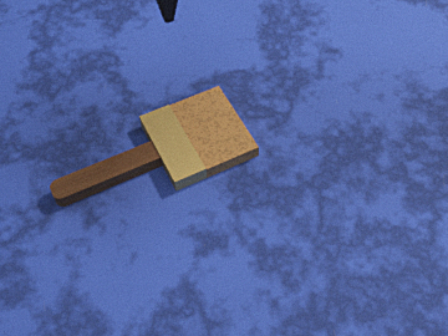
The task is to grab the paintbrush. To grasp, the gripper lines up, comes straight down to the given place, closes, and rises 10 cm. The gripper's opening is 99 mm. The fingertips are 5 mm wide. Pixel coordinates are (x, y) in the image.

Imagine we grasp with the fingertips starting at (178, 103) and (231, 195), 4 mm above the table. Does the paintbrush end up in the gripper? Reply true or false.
true
